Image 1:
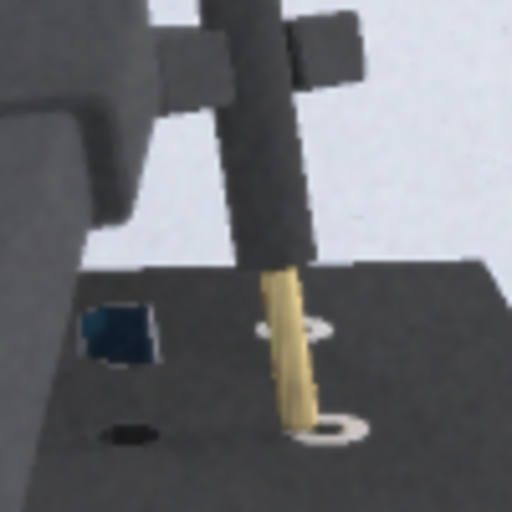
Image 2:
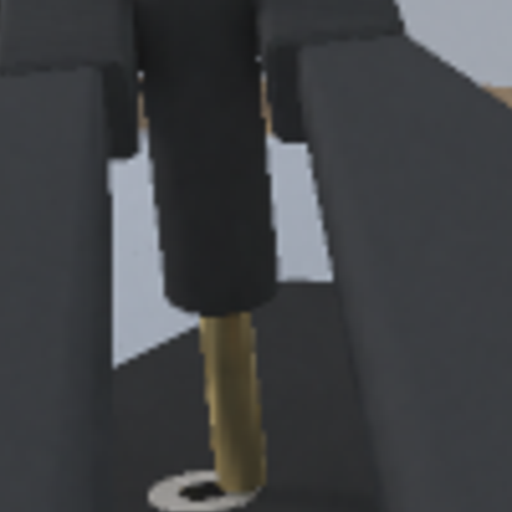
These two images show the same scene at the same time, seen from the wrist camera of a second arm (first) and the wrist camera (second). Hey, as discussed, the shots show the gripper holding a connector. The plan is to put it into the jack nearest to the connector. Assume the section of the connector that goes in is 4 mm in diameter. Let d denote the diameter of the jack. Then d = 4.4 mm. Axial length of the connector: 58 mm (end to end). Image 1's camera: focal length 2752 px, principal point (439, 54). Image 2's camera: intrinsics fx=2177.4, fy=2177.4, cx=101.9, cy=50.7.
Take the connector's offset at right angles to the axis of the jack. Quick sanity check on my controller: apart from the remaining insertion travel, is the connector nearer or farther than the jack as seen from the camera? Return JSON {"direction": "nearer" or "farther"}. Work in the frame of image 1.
{"direction": "nearer"}
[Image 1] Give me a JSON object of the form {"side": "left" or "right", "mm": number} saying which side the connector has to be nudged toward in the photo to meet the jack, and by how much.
{"side": "right", "mm": 2.7}
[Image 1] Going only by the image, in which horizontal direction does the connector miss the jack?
Leftward
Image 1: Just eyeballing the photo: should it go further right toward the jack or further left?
It should go further right.
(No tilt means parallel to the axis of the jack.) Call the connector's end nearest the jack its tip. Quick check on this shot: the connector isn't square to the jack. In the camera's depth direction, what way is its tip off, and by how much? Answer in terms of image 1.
Toward the camera, 11°
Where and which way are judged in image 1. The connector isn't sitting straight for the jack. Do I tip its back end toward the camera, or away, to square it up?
Toward
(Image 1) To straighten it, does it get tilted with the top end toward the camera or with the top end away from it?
Top toward
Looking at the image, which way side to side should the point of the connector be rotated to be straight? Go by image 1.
Left
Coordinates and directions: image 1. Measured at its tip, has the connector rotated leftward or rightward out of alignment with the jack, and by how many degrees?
Rightward, 9°
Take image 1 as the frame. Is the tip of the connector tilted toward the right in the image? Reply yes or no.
yes
